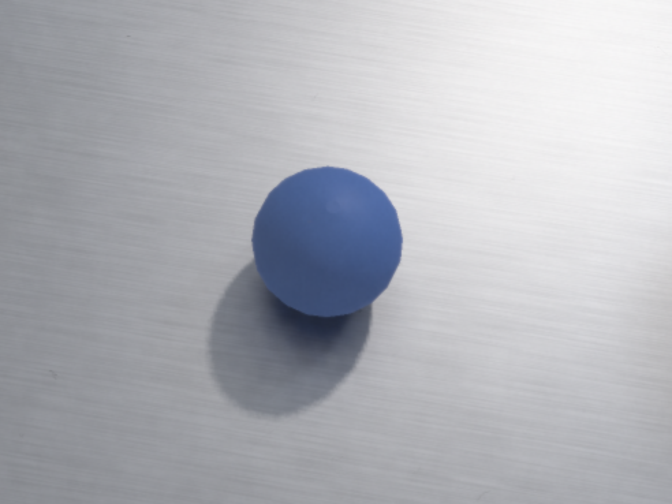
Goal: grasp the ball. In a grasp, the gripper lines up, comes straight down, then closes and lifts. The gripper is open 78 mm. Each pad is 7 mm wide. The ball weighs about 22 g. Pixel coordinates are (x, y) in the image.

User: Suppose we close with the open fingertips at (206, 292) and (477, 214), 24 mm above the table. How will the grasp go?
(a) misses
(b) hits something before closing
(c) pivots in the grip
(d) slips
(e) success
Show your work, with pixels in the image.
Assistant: Way in: clear.
The fingers overlap it by 17 mm from their tips.
Width at the pads: 38 mm
Once gripped, the pads press on it about 15° from head-on.
Weight: about 22 g
Center of mass: (327, 241), 6 mm horizontally from the middle of where it's gripped
The pads can hold that.
Answer: e
